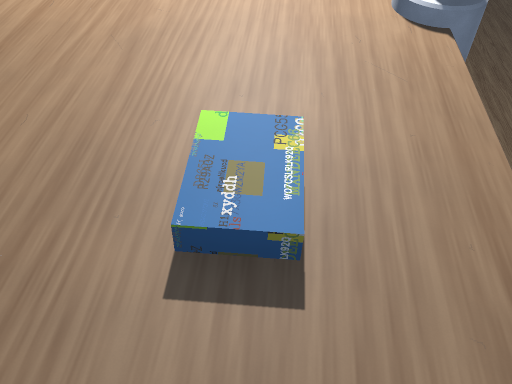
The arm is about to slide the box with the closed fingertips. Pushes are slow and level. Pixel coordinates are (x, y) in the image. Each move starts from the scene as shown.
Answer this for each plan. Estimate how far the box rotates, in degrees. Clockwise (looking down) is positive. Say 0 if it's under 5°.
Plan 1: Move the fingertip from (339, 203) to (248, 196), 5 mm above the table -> 24
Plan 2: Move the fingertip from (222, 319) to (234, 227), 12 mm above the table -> 0
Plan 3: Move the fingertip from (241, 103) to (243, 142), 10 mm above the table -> 0
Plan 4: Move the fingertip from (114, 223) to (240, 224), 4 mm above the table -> -37
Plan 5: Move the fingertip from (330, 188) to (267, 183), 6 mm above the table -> 0
